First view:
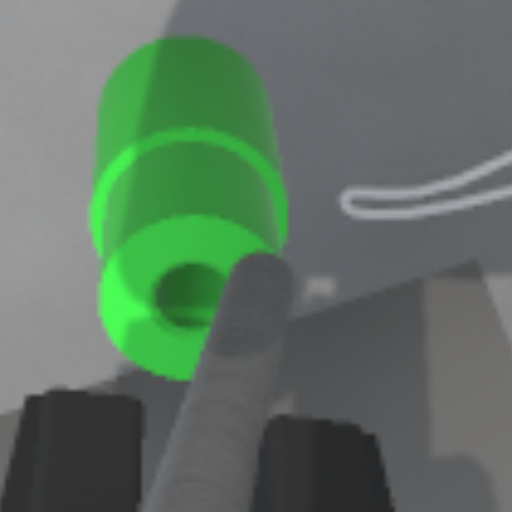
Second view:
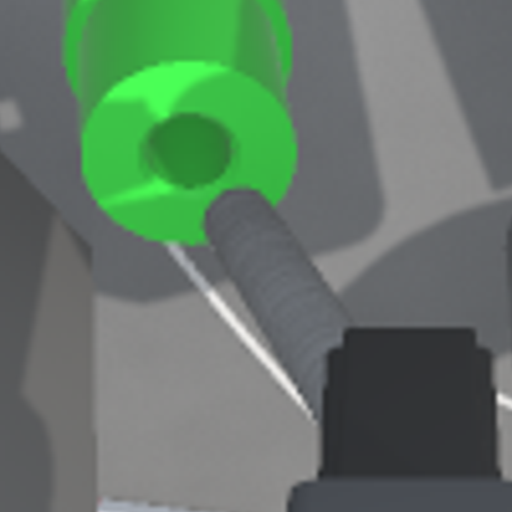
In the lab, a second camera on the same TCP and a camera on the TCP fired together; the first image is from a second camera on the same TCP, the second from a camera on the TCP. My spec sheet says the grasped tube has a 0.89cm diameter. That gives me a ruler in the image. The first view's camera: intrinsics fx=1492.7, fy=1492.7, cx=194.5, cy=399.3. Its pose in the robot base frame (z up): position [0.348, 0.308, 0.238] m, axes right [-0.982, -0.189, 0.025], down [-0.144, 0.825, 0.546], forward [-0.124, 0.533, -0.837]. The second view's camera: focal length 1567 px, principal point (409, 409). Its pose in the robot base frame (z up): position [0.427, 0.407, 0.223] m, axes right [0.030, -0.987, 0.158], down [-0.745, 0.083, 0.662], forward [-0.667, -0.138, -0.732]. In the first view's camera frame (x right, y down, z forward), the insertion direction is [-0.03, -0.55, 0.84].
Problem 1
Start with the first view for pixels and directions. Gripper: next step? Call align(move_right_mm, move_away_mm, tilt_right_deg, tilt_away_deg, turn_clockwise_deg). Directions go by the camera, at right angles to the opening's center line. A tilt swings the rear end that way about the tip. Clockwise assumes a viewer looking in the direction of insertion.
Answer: align(-9.2, 2.9, 7, 13, 0)
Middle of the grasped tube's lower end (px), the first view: (261, 284)
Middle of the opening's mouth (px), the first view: (193, 300)
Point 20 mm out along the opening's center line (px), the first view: (197, 380)
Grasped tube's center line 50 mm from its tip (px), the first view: (223, 420)
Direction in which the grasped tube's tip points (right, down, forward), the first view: [0.12, -0.35, 0.93]
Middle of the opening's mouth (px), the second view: (189, 157)
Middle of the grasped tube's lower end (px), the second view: (238, 221)
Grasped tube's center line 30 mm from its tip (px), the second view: (310, 332)
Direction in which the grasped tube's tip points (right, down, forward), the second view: [-0.34, -0.49, 0.80]
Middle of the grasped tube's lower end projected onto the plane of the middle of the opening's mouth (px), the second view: (237, 210)
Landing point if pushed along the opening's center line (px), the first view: (260, 275)
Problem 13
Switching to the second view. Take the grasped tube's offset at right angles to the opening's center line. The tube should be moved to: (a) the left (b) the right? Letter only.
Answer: a
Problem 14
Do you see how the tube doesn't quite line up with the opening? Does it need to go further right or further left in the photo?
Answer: It needs to go further left.
